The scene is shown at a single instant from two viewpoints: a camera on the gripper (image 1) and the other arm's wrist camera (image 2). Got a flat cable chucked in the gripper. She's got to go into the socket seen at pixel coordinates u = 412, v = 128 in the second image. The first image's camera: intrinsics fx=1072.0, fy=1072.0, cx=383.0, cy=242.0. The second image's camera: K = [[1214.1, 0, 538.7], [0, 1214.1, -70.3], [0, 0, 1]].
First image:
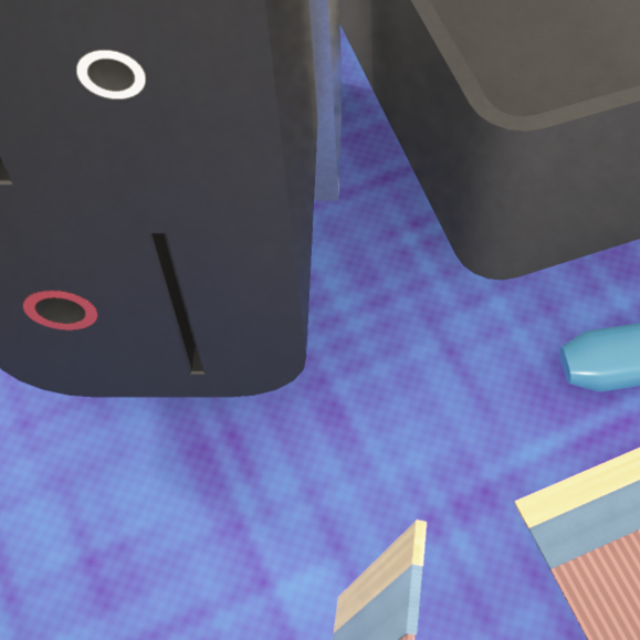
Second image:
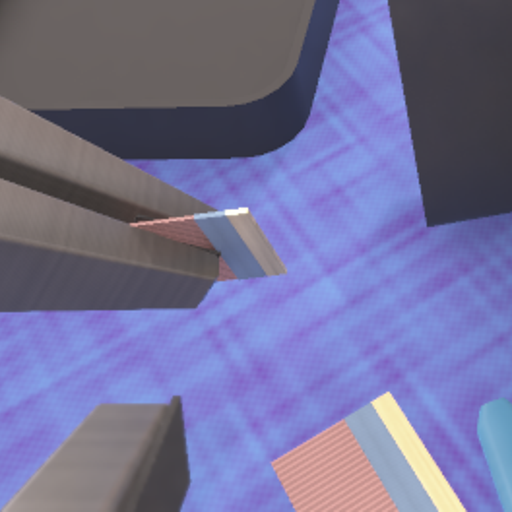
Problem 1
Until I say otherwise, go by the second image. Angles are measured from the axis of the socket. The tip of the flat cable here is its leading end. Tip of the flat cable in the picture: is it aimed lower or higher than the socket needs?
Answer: lower

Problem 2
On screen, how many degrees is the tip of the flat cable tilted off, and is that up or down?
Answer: 3°, down

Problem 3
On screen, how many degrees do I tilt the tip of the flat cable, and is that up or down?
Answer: 3°, up

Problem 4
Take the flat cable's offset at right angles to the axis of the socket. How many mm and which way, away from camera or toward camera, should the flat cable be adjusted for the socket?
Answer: 16 mm away from the camera.

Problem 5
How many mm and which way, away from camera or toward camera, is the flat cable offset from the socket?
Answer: 16 mm toward the camera.

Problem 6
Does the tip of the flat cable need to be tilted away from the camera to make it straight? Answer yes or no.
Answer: yes

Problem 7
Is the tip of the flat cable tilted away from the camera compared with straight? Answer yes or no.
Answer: no

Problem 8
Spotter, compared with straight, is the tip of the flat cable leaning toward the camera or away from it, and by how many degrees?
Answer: Toward the camera, 6°

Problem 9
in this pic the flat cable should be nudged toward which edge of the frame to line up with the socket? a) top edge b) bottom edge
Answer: a

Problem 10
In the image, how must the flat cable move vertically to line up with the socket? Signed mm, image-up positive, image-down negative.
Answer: +17 mm
